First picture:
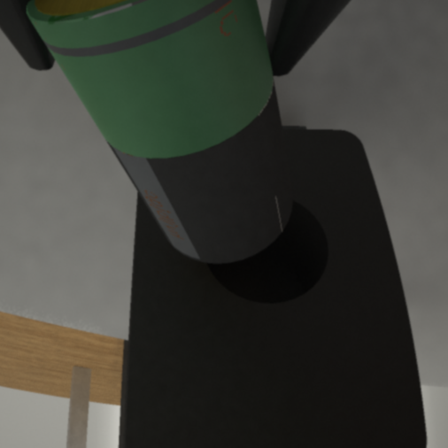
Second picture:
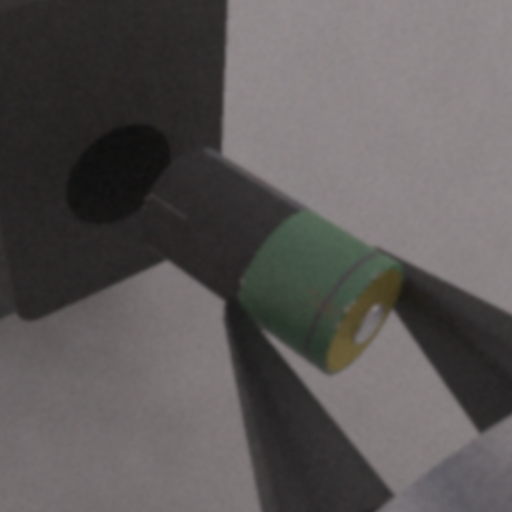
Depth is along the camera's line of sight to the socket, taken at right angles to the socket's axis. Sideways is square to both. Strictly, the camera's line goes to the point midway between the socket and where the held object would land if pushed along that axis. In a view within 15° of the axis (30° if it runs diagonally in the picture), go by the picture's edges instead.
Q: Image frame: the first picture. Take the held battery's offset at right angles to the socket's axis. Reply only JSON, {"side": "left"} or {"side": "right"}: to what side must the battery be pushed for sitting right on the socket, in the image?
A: {"side": "right"}

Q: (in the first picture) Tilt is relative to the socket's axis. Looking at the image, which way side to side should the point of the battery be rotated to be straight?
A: Left

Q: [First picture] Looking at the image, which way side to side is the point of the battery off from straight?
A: Right

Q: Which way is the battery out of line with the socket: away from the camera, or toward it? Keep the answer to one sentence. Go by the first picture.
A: It is out of line away from the camera.

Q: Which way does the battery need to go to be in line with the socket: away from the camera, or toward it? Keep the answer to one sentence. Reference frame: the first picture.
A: It needs to go toward the camera.
